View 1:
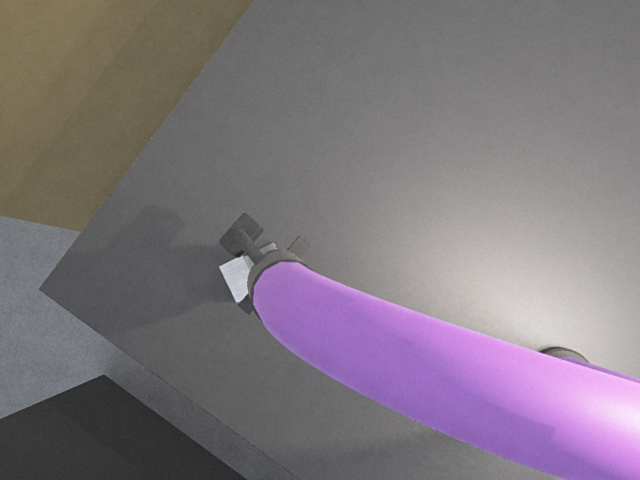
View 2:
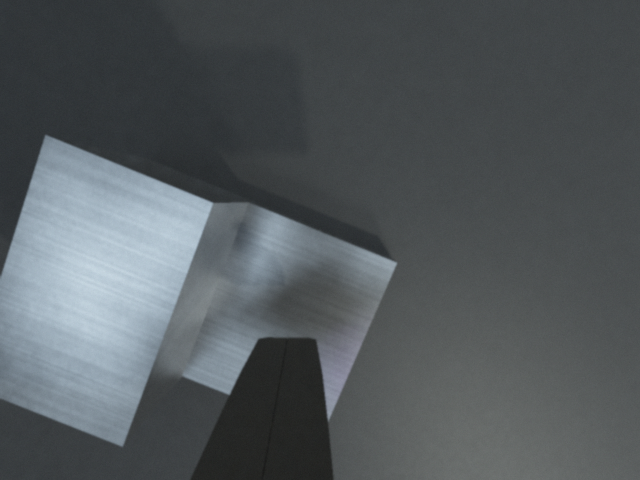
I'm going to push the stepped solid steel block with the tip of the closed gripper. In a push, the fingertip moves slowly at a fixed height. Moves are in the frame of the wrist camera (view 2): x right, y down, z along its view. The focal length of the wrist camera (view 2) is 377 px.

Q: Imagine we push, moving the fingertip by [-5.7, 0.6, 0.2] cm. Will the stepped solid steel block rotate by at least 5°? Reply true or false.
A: true

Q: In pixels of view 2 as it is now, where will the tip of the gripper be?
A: [58, 365]

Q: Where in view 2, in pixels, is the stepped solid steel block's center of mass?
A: [176, 286]

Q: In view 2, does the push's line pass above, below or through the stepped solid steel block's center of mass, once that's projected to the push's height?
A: Below it

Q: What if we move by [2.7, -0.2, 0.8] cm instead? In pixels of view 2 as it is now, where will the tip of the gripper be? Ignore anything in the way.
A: [394, 329]
